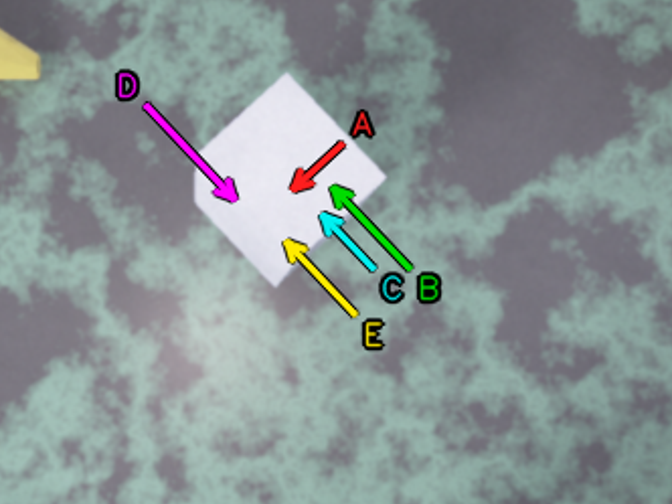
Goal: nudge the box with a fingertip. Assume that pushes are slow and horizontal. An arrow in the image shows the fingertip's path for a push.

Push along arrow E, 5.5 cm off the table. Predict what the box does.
It slides, and turns clockwise by about 10° (seen from above).
